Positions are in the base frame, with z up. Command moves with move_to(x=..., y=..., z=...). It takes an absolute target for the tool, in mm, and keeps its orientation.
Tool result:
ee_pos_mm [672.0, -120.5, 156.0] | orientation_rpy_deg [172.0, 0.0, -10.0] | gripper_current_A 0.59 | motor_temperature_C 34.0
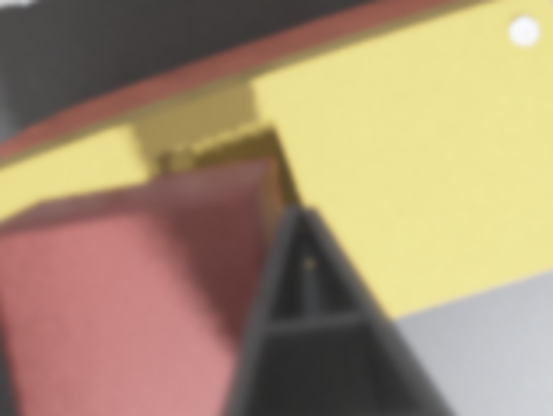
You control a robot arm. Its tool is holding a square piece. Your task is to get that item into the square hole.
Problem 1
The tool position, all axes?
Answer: [672.0, -120.5, 156.0]
